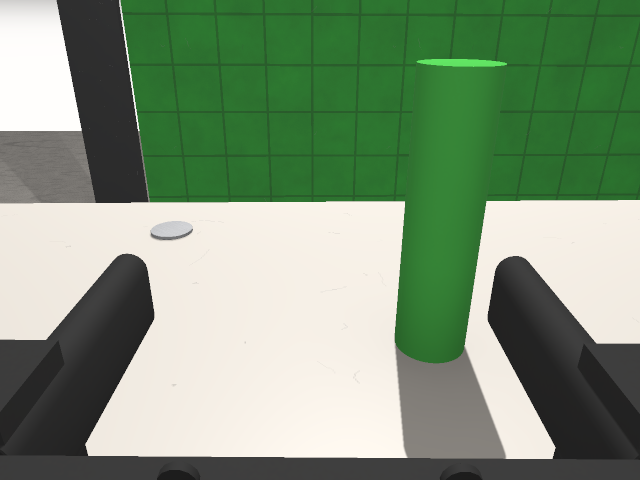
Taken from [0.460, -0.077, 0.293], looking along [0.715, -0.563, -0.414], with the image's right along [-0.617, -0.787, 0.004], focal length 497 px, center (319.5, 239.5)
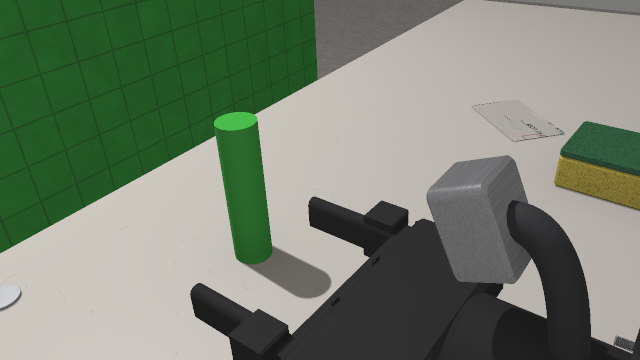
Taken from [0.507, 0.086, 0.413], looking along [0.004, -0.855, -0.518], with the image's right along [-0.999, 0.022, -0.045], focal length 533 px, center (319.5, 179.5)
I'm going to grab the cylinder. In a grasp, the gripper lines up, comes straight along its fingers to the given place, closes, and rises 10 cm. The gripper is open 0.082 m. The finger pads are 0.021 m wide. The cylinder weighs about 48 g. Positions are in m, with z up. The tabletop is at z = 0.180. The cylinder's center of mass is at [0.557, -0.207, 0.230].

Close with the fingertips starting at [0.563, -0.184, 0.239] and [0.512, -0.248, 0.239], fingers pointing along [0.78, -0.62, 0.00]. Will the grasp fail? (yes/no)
yes
